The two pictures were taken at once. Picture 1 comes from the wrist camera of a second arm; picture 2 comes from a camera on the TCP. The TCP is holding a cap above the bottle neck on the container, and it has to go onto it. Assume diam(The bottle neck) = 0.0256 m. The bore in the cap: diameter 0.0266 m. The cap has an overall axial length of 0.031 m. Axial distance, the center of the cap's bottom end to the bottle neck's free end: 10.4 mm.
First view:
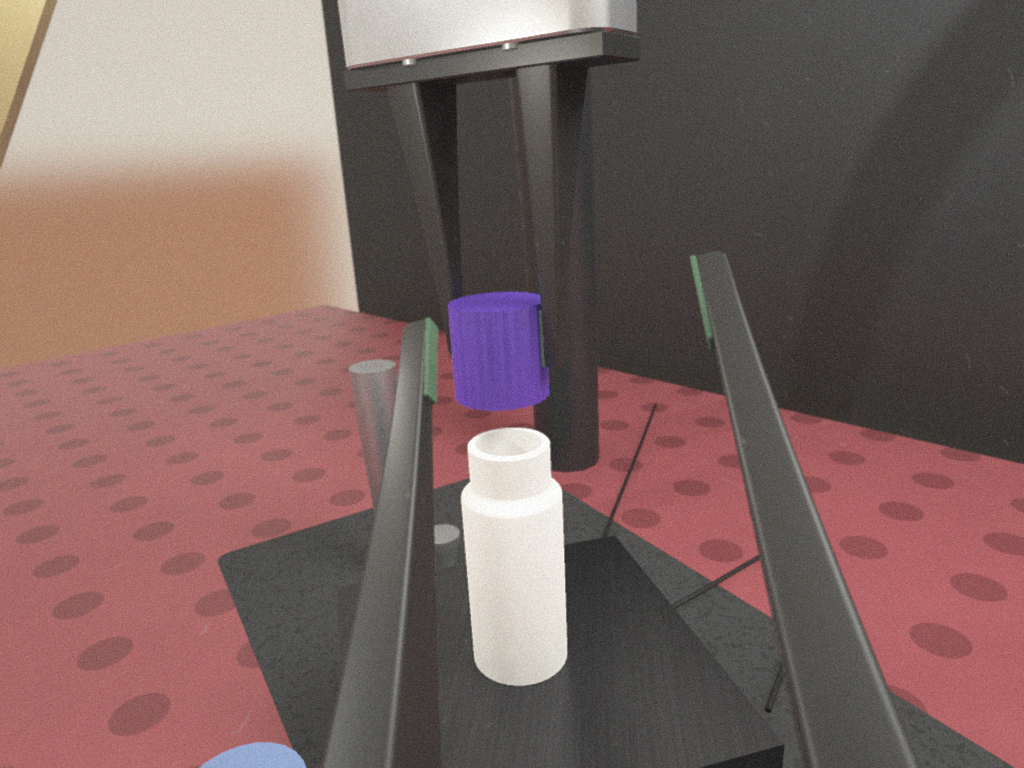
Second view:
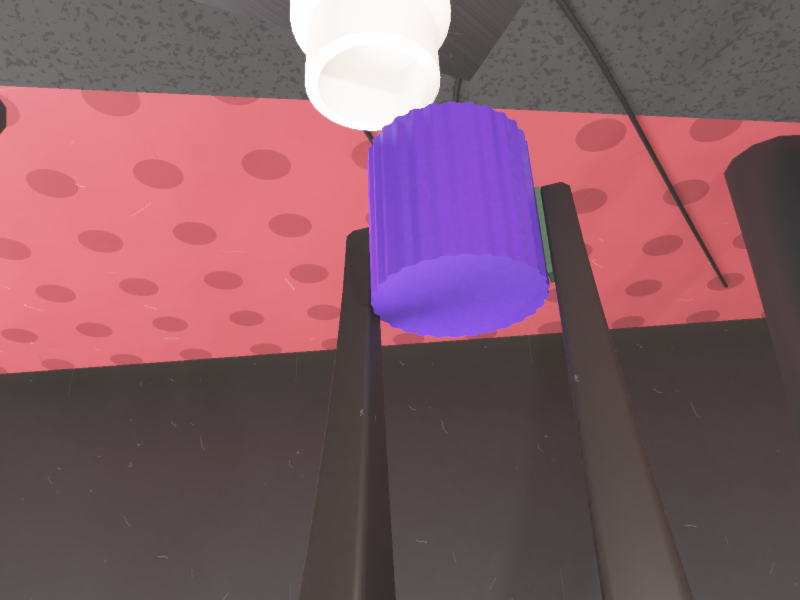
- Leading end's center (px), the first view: (502, 394)
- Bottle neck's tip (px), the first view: (508, 442)
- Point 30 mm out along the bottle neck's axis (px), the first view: (503, 349)
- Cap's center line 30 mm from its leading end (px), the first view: (497, 304)
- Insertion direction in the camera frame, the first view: [0.06, 0.95, 0.30]
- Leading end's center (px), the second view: (447, 157)
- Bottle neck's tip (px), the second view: (373, 86)
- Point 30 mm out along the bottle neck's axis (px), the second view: (377, 218)
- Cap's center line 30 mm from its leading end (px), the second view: (459, 294)
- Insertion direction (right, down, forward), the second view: [-0.04, -0.88, 0.47]
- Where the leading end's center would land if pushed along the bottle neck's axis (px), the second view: (443, 116)
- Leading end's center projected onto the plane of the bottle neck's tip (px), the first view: (504, 423)

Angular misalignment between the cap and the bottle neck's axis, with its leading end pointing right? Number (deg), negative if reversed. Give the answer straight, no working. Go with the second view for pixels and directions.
0

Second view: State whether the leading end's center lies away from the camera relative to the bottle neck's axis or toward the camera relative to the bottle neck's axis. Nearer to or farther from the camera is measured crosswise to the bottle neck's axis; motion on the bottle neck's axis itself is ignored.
Away
